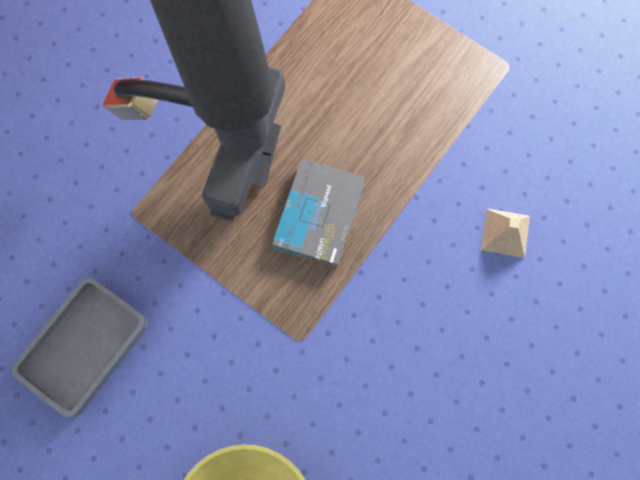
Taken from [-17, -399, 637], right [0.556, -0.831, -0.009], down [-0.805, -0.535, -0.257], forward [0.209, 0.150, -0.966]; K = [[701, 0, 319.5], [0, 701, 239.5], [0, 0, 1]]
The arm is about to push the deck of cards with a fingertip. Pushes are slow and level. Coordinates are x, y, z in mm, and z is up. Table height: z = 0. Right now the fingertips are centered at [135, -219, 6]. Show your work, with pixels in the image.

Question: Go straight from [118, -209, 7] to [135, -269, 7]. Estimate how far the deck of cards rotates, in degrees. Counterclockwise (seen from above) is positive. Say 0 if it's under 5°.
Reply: Center of mass: [319, 212]
Path: [238, 189] to [300, 208]
Looking along the push, its line passes 1 mm right of the center of mass.
That leaves almost no lever to turn it.
Answer: 0
